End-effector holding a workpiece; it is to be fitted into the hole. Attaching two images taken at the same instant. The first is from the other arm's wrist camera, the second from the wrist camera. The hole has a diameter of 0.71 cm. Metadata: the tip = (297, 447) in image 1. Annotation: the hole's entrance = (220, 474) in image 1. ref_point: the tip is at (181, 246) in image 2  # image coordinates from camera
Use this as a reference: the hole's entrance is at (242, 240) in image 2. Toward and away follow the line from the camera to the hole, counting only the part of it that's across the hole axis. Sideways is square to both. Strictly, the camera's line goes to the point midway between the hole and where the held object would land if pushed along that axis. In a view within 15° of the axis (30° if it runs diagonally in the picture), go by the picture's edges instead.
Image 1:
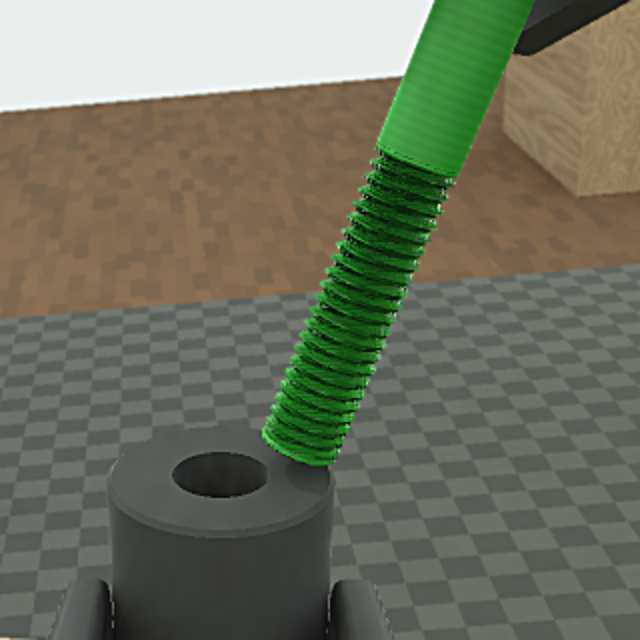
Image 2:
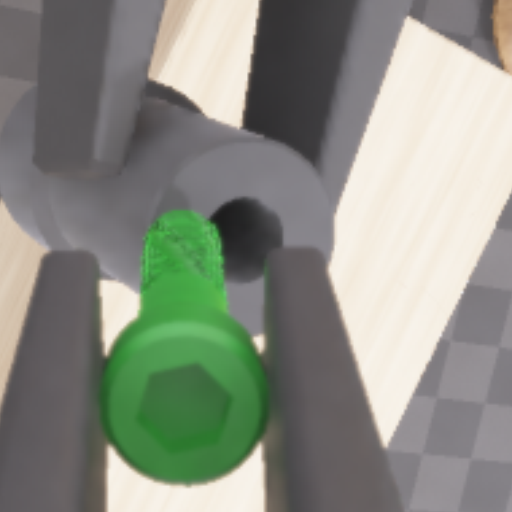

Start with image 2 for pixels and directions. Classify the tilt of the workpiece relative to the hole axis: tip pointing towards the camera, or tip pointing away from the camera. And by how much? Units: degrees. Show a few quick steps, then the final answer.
Tip at (181, 246)
30 mm back along its center line: (183, 351)
If it were straight, that would be at (355, 346)
The difference has a component of 133.8 px towards the camera
At about 14.65 px/mm, that's 133.8 / 14.65 = 9.1 mm
Its tail end leans asin(9.1 / 30) = 18° that way, so its tip points away from the camera
So: away, 18°

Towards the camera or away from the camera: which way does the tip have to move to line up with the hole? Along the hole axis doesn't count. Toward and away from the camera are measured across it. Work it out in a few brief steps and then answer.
Image 2: tip at (181, 246), hole at (242, 240)
Image 1: tip at (297, 447), hole at (220, 474)
Let g be the gap along the axis, d the offset away from image 2's camera, and s the offset downward in image 2
s ≈ 2.7 mm
In image 2 it looks -4.0 mm out along the axis: 0.44 g + 0.9 d - 0.02 s = -4.0
In image 1 it looks 1.9 mm out along the axis: 0.88 g + 0.12 d + 0.46 s = 1.9
Solving: g = 1.4 mm, d = -5.1 mm
So: away

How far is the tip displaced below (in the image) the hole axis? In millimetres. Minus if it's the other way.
2.7

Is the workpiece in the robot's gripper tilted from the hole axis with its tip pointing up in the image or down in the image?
up

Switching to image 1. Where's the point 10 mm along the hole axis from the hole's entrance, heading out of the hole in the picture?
(220, 345)

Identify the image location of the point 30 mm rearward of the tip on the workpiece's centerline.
(472, 27)

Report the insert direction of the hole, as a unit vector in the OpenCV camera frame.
[0.02, 0.86, 0.52]

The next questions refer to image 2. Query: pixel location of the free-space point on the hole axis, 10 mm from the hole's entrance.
(295, 268)

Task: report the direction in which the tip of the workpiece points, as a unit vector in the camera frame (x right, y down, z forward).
[0.04, -0.19, 0.98]

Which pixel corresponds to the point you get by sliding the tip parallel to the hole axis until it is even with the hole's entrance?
(175, 242)

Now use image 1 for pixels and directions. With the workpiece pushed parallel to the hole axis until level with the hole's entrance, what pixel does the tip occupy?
(297, 465)
